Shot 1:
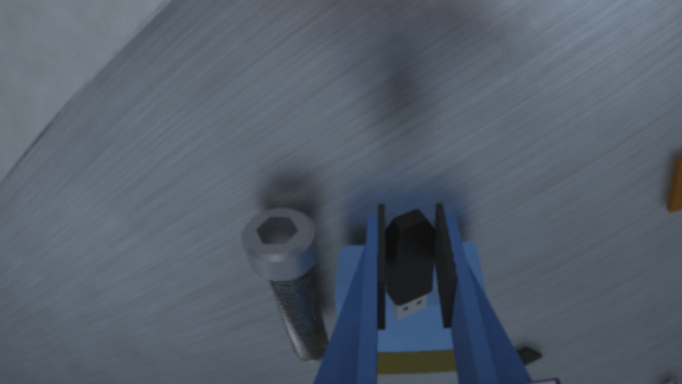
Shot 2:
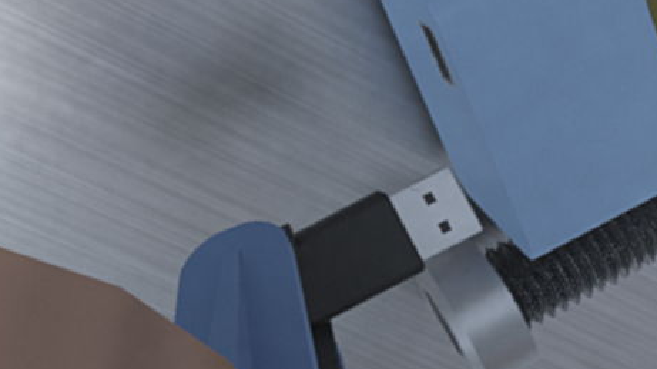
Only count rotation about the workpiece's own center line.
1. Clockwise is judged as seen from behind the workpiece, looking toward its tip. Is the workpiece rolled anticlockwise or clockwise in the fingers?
anticlockwise
